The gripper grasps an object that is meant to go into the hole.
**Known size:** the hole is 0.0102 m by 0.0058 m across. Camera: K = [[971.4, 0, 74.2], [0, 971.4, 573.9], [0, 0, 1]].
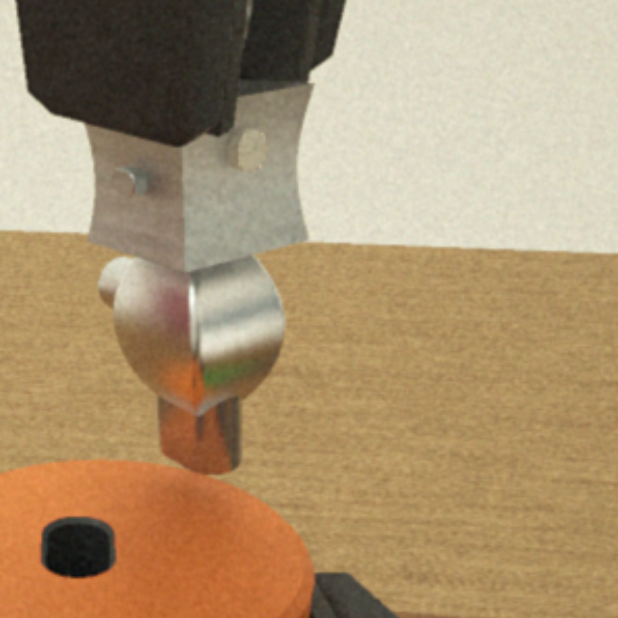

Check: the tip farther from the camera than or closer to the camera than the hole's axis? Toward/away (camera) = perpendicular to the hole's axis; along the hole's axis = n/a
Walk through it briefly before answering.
Tip at [200, 455], hole at [78, 545]
Gap along the axis ≈ 3.7 mm
Pushed straight in, it lands at [197, 489]
Its miss has a component of 60.2 px farther from the camera
Scale that way ≈ 5.03 px/mm
Offset = 60.2 / 5.03 = 12.0 mm
Answer: farther
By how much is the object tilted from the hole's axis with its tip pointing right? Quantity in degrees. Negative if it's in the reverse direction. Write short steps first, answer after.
Tip at [200, 455]
20 mm back along its center line: [194, 249]
If it were straight, that would be at [215, 249]
The difference has a component of 21.5 px left
At about 11.43 px/mm, that's 21.5 / 11.43 = 1.9 mm
Its back end leans asin(1.9 / 20) = 5° that way, so its tip points right
Answer: +5
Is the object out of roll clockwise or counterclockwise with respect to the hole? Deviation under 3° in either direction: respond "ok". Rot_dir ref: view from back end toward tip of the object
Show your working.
Across its tip, its midline runs from [178, 463] to [221, 448]
Matched to the hole, that would run from [173, 458] to [227, 453]
So it's rolled about 30° counterclockwise
Answer: counterclockwise
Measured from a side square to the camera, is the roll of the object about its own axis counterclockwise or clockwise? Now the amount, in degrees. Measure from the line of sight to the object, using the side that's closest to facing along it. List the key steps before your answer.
Across its tip, its midline runs from [178, 463] to [221, 448]
Square to the camera, that would run from [173, 457] to [227, 454]
So it's rolled about 35° counterclockwise
Answer: counterclockwise, 35°
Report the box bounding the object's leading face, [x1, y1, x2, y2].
[161, 438, 240, 475]
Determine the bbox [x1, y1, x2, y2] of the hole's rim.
[45, 518, 110, 575]
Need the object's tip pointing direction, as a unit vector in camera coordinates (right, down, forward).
[0.09, 0.84, 0.53]
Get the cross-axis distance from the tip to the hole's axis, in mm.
16.4 mm
